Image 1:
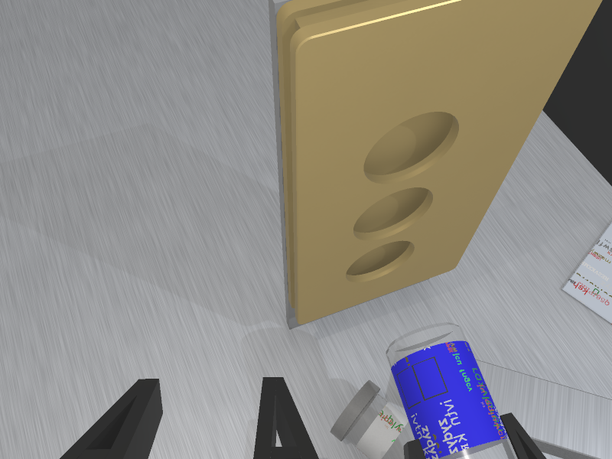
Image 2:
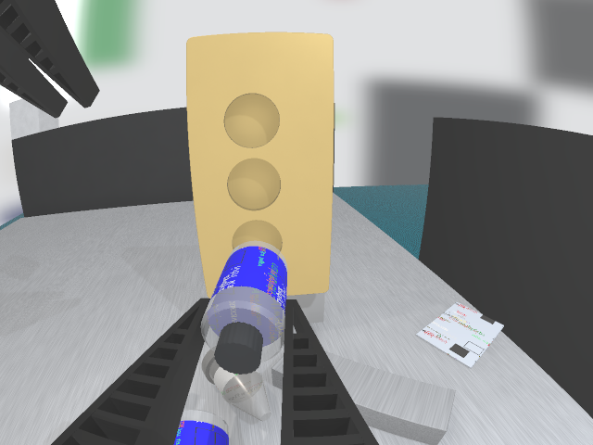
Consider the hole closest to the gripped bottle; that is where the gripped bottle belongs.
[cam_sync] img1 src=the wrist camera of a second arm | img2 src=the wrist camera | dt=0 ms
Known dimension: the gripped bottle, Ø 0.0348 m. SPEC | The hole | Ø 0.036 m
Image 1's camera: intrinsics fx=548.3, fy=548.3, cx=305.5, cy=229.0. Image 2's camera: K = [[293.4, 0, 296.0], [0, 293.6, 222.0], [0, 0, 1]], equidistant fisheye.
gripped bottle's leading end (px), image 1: [422, 337]
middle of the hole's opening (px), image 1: [380, 262]
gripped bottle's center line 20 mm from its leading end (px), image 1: [439, 381]
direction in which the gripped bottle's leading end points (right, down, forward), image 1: [-0.25, -0.84, 0.49]
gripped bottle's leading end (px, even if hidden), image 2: [257, 267]
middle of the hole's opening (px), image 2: [257, 243]
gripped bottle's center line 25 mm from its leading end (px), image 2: [252, 290]
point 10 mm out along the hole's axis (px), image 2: [257, 249]
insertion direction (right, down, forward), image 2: [-0.12, -0.33, 0.94]
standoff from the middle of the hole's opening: 41.4 mm
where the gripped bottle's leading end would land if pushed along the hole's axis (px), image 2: [257, 239]
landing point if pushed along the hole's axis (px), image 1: [381, 259]
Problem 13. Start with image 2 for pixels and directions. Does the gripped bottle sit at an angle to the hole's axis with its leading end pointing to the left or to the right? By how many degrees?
6.3° right
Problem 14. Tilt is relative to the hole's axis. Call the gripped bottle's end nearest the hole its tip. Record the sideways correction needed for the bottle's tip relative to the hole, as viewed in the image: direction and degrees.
Left, 6.3°
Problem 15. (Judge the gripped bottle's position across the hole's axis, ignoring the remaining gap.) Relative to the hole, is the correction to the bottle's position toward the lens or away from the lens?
Away from the lens
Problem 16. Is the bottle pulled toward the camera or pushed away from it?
pulled
